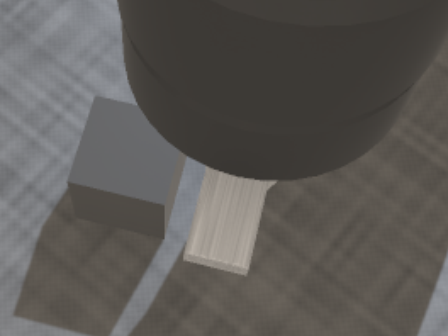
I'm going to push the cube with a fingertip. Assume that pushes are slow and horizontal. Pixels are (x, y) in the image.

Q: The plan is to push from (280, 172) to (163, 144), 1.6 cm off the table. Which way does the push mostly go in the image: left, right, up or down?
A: left

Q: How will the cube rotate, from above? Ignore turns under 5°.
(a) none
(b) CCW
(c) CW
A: b
